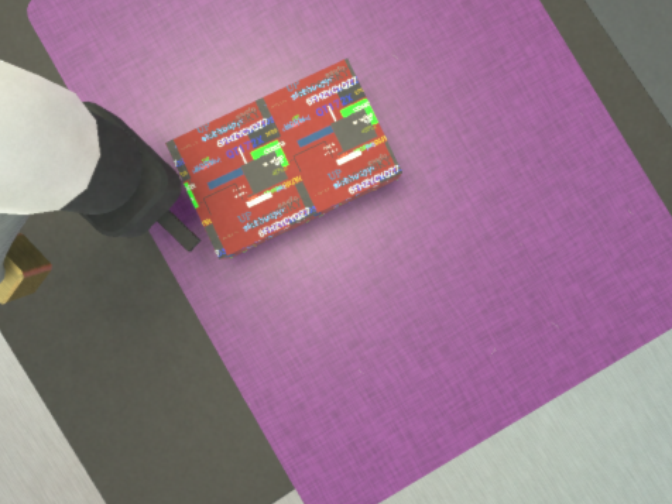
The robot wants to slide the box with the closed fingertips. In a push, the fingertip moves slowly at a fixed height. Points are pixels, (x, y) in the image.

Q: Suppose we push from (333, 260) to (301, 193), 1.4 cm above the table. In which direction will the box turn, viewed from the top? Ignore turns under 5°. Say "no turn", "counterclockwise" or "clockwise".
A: no turn
